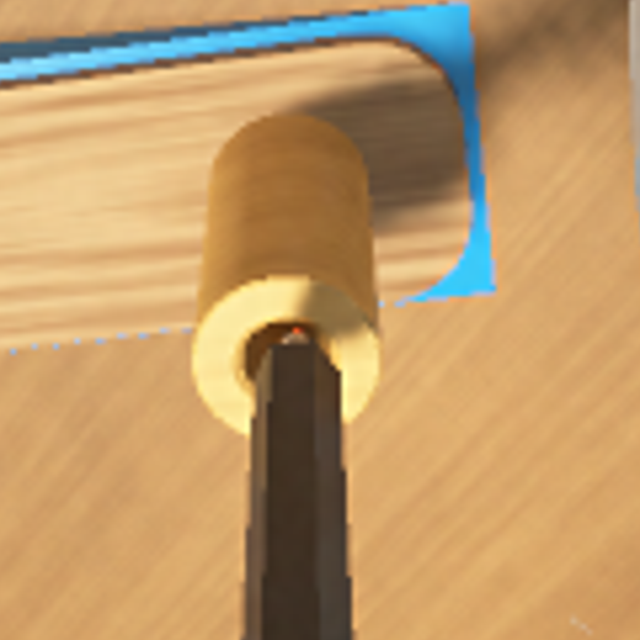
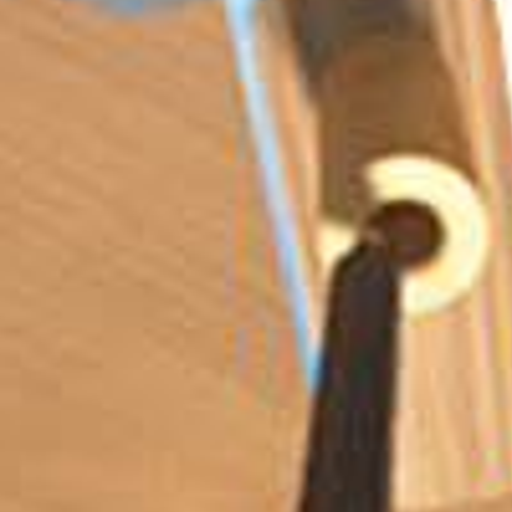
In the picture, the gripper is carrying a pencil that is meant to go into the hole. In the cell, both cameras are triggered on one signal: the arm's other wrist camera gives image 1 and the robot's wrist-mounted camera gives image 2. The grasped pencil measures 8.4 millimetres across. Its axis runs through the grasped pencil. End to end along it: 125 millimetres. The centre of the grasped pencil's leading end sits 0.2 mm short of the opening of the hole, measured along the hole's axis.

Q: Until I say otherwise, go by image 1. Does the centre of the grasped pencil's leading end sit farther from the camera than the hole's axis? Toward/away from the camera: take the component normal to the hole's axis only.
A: No
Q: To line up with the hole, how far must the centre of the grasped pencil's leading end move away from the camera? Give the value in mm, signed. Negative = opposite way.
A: 3.6
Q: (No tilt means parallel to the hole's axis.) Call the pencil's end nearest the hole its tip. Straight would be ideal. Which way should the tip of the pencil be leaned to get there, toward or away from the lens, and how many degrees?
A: Toward the lens, 4°
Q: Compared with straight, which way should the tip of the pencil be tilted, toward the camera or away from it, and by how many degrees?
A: Toward the camera, 4°
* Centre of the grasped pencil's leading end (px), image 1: (296, 333)
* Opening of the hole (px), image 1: (286, 364)
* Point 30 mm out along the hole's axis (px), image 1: (285, 525)
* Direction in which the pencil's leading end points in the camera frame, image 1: [0.00, -0.45, 0.89]
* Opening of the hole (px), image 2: (404, 237)
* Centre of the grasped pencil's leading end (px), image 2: (372, 231)
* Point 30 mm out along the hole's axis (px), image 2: (419, 368)
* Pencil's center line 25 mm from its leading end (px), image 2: (362, 337)
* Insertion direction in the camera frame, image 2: [0.00, -0.51, 0.86]
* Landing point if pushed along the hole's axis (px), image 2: (372, 230)
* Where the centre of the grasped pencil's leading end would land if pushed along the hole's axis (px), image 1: (296, 332)
